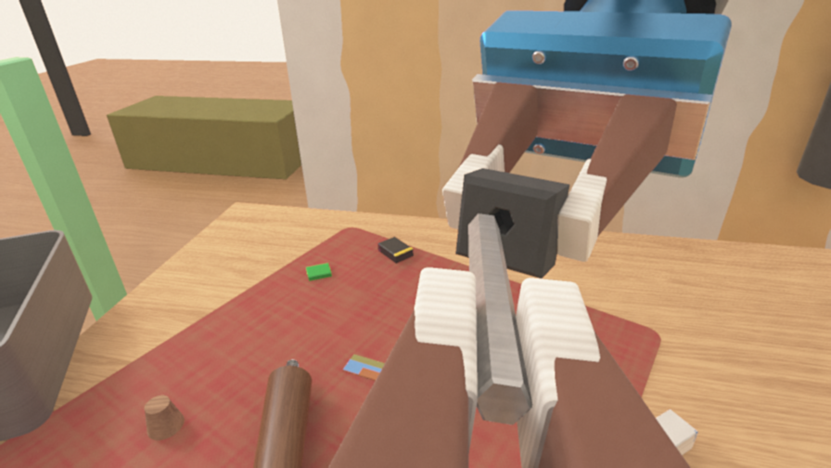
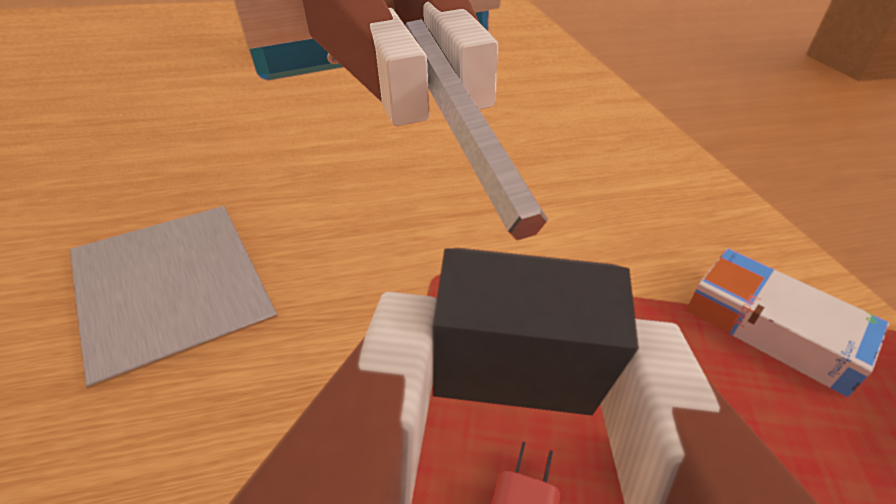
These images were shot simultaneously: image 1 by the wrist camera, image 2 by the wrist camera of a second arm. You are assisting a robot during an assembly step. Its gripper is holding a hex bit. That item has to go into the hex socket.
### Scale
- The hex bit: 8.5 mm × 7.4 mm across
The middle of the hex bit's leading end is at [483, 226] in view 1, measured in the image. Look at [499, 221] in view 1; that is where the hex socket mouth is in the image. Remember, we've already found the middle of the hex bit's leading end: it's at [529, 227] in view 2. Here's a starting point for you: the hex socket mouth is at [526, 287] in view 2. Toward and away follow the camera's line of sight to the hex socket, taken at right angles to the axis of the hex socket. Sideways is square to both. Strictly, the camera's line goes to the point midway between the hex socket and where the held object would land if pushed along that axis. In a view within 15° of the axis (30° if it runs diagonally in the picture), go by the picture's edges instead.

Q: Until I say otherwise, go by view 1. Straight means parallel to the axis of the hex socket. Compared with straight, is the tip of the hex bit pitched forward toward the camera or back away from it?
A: The tip is pitched back away from the camera.
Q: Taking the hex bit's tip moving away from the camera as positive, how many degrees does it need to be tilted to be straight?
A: -19°
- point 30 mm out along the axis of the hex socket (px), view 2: [530, 169]
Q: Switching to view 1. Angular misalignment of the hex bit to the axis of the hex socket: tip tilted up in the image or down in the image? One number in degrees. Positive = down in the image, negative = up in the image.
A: -18
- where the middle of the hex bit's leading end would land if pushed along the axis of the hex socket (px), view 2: [527, 282]
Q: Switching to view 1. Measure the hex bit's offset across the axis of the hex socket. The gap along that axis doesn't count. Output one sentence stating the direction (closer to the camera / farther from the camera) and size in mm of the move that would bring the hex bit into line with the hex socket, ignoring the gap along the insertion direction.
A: Move it 1.1 mm farther from the camera.
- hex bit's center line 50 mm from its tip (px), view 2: [442, 80]
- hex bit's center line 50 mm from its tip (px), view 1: [493, 318]
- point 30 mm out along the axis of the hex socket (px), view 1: [454, 249]
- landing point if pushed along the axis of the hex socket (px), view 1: [500, 216]
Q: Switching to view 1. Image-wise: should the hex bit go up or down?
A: Down
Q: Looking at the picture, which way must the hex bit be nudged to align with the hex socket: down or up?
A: Down
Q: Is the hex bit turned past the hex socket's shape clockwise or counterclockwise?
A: clockwise
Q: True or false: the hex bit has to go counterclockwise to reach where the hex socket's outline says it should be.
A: True.
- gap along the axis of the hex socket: 12.6 mm
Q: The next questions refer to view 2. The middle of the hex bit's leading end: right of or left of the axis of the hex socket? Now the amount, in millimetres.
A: right, 0.1 mm
